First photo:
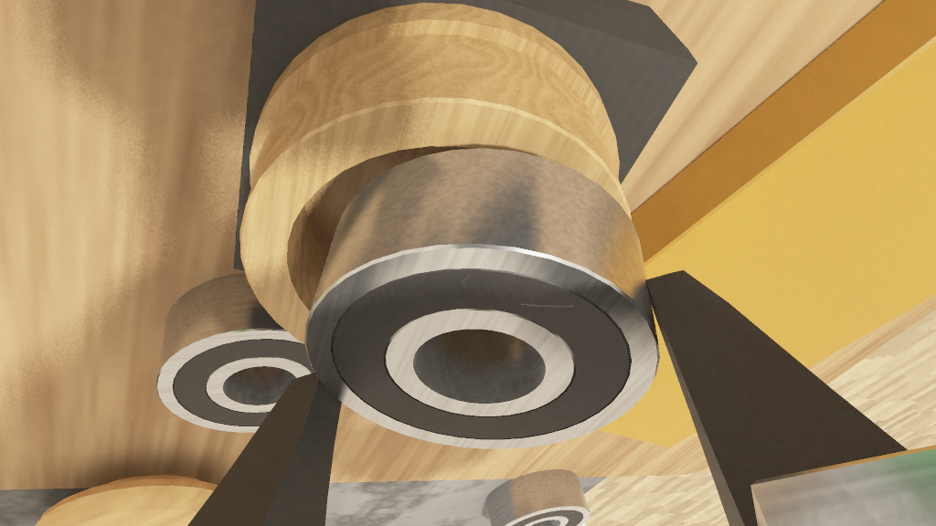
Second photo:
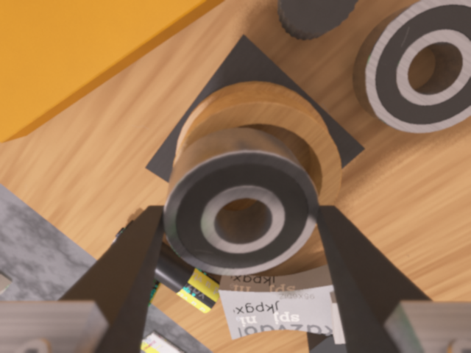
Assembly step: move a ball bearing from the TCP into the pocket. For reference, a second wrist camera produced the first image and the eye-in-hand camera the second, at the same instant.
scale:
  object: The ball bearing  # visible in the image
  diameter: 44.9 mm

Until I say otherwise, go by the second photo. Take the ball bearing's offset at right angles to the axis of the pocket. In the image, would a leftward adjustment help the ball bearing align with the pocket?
No

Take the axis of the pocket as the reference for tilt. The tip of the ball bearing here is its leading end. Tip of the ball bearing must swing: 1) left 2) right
2

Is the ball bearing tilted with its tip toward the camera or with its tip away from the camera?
It's tilted 1.8° with its tip toward the camera.

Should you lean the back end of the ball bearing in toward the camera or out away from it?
toward

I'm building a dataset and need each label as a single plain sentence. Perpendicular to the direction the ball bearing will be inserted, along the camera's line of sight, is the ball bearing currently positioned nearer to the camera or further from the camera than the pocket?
It is positioned nearer to the camera.

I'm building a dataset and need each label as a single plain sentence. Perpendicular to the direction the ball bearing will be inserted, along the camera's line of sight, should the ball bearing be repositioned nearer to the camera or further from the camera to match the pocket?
It should be repositioned further from the camera.

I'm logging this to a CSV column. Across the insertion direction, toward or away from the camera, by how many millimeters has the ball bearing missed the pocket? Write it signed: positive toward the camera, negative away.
0.7
